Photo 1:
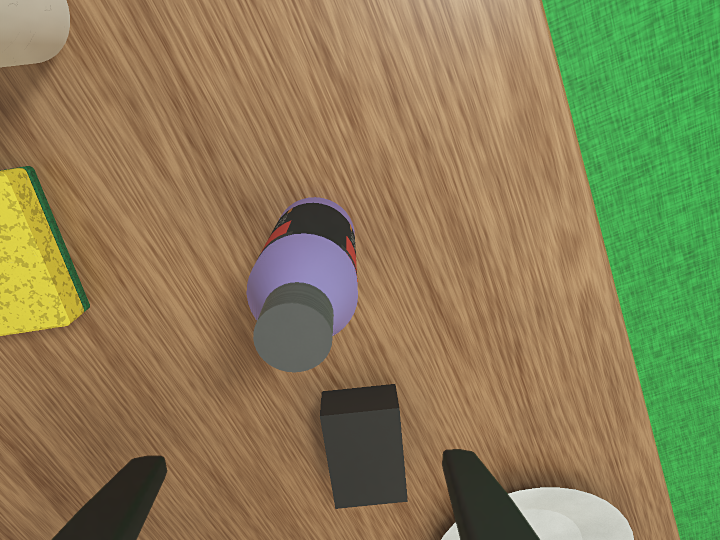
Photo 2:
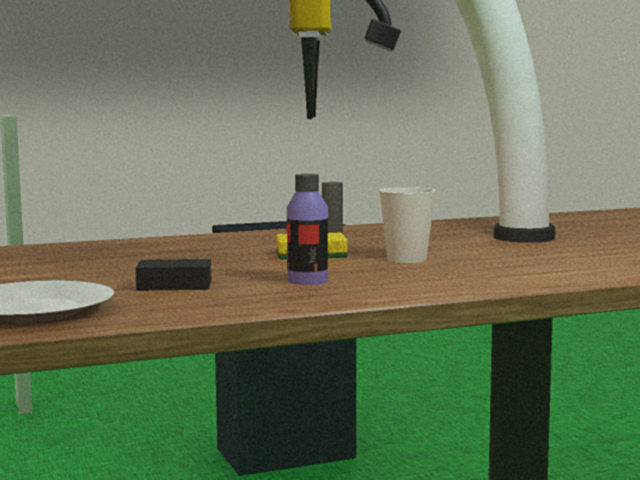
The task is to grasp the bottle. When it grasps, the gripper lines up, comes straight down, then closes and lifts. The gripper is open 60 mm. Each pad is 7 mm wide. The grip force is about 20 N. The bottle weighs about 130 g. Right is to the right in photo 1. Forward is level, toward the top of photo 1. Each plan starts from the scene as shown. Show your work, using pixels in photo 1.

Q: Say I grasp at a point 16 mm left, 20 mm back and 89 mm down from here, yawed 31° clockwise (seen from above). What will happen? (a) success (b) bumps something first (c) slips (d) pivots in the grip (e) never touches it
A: Open fingertips: [219, 306] and [348, 369]
Their height above the table: 101 mm
Way in: clear.
The fingers overlap it by 24 mm from their tips.
They meet a corner or a slope.
That's too steep for friction to hold.
Answer: c

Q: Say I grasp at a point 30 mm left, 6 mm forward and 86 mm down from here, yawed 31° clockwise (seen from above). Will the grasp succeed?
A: Open fingertips: [174, 247] and [315, 319]
Their height above the table: 104 mm
Way in: a finger hits the bottle at [316, 341].
Answer: No

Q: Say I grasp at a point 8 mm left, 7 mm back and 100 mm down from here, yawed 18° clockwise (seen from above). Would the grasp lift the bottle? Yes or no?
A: Open fingertips: [238, 277] and [373, 315]
Their height above the table: 89 mm
Way in: clear.
The fingers overlap it by 36 mm from their tips.
Width at the pads: 44 mm
Once gripped, the pads press on it about 30° from head-on.
Weight: about 130 g
Center of mass: [308, 267], 1 mm horizontally from the middle of where it's gripped
The pads can hold that.
Answer: Yes
